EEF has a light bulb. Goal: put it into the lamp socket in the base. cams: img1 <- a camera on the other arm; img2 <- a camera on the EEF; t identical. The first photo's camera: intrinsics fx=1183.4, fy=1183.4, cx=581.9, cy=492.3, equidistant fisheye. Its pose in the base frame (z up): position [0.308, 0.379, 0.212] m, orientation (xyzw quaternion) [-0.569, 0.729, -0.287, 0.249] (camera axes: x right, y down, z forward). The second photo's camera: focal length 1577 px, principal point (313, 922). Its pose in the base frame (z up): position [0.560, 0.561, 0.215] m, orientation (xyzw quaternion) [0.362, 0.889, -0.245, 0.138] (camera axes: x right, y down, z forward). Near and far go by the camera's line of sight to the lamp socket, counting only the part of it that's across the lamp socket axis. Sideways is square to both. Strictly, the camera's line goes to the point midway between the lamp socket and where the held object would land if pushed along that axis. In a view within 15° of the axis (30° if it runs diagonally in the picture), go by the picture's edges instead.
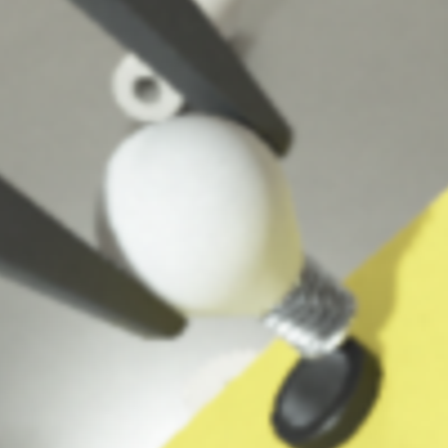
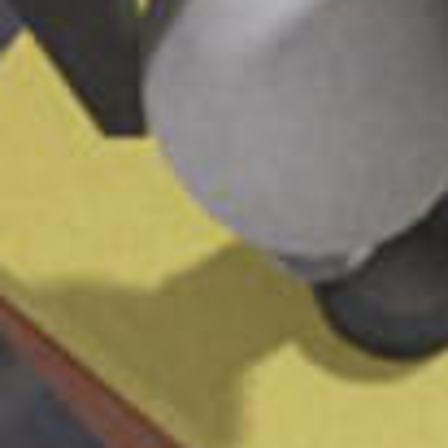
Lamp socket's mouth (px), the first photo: (314, 387)
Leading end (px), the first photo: (329, 325)
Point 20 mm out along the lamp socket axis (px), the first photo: (246, 335)
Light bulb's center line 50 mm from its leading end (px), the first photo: (151, 181)
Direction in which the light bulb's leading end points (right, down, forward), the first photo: [0.54, 0.46, 0.71]
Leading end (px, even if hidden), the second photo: (317, 221)
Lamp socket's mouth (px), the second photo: (406, 247)
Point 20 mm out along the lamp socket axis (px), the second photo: (414, 179)
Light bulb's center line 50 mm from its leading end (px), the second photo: (313, 9)
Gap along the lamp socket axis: 4.8 mm
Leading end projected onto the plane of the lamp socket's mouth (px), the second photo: (317, 236)
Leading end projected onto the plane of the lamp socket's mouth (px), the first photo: (344, 337)
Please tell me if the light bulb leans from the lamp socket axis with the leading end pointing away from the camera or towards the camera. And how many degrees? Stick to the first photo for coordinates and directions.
0°
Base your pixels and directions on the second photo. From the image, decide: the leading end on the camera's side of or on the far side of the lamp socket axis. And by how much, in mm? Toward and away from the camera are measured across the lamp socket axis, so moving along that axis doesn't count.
Far side, 0.9 mm
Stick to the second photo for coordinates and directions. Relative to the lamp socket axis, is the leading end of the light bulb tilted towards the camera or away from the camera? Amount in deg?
0°
